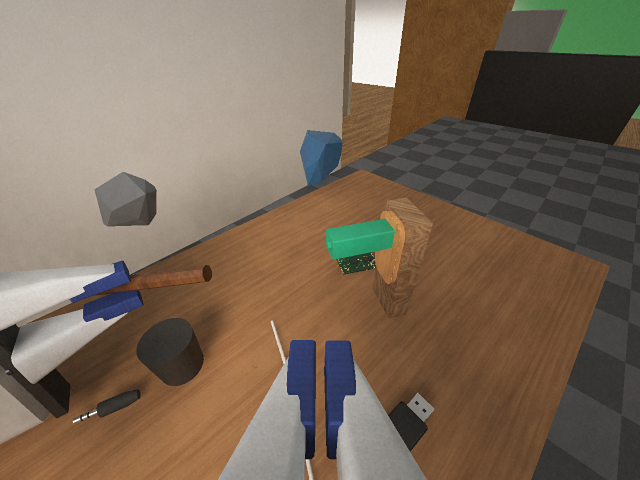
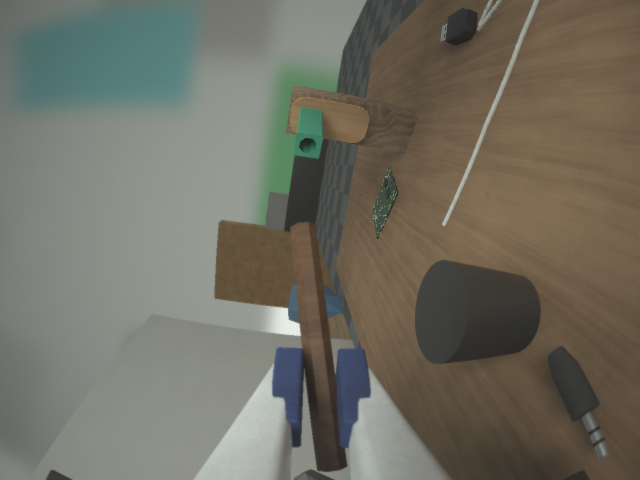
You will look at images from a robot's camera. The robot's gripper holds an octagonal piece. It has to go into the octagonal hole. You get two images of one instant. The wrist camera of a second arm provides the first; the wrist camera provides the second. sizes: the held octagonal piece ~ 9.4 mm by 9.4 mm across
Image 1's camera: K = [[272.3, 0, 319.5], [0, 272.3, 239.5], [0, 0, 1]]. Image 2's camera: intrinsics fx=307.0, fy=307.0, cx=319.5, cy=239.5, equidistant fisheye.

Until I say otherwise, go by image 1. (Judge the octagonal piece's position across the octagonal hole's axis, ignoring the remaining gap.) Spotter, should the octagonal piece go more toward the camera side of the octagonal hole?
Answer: No
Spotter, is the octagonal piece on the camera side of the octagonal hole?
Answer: Yes
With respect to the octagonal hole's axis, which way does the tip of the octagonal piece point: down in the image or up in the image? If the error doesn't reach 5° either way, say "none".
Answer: none
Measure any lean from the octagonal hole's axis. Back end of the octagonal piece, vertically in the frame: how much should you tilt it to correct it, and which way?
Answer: 3°, down
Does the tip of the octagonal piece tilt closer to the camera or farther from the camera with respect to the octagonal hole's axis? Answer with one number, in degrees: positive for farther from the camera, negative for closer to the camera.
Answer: -19
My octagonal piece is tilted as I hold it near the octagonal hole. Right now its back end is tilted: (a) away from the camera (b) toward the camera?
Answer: a
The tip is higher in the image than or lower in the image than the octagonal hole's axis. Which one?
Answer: Lower
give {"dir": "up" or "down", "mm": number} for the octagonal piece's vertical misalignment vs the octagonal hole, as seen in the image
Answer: {"dir": "down", "mm": 3.3}
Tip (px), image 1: x=207, y=273
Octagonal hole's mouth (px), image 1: x=329, y=244
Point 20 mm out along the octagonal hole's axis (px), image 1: x=299, y=250
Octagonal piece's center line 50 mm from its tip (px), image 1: x=132, y=282
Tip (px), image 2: x=303, y=228
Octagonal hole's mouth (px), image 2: x=308, y=145
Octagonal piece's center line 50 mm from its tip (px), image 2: x=318, y=365
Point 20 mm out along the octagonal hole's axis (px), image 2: x=306, y=163
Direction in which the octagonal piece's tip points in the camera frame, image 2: [-0.12, -0.89, 0.44]
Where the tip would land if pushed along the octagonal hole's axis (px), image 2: x=309, y=138
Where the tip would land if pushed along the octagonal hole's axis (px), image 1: x=331, y=249
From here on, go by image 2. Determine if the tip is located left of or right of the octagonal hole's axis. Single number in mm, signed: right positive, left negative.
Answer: +0.4
